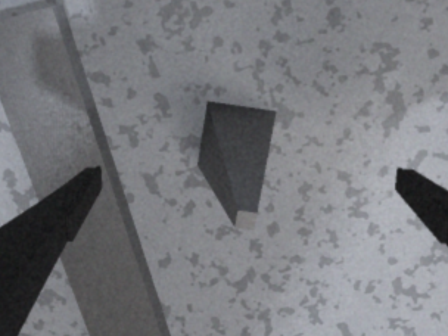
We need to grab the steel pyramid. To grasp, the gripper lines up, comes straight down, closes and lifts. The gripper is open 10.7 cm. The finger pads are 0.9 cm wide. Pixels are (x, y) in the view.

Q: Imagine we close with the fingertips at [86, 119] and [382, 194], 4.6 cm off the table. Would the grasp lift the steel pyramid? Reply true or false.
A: false
